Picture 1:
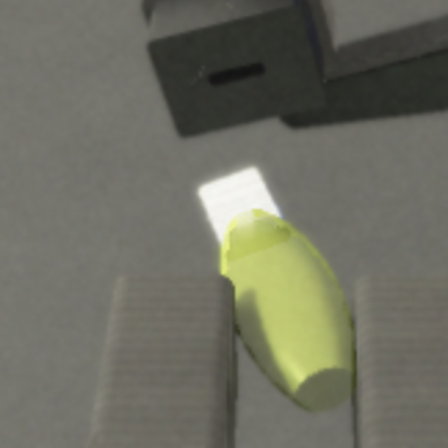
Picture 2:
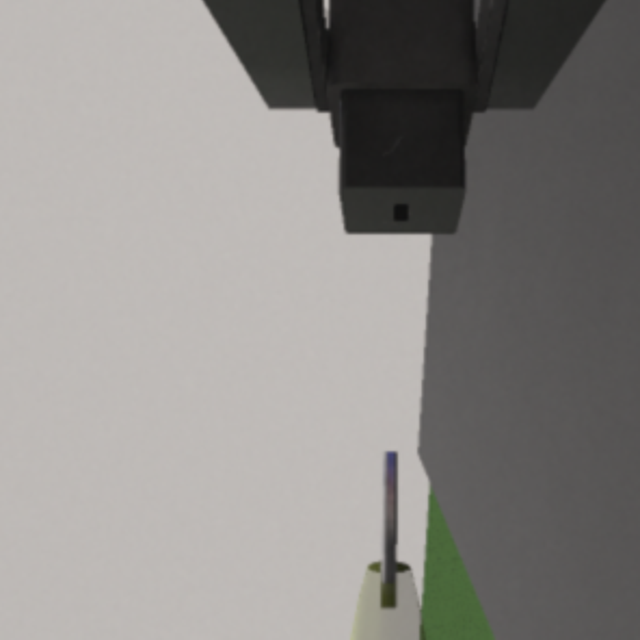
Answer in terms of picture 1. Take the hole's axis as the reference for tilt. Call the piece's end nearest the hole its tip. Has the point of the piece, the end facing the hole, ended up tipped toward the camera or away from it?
Away from it
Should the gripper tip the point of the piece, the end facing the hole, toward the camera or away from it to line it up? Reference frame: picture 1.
Toward the camera
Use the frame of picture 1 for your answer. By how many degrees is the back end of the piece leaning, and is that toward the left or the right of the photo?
13.6°, toward the right.
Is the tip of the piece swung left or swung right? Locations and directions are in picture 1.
It's swung left.
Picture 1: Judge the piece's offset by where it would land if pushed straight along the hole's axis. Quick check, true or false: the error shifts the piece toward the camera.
True
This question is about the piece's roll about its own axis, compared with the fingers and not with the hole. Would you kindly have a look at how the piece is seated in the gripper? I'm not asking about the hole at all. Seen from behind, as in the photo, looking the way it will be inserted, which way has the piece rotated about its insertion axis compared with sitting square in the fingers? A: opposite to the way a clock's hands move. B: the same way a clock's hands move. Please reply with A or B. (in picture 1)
A
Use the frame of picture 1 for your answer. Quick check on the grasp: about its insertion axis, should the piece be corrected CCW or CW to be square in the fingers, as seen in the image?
CW
